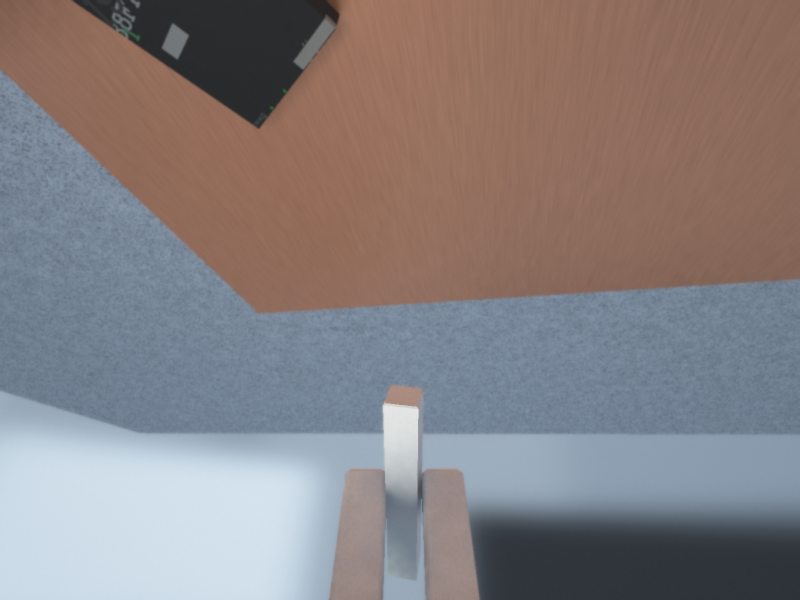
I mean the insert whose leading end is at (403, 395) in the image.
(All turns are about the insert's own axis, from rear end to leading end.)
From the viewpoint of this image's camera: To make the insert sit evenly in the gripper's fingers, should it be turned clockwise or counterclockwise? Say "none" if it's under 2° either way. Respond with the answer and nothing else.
Counterclockwise
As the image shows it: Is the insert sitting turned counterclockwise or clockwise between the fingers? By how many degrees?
10.9° clockwise
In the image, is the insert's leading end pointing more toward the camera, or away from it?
Toward
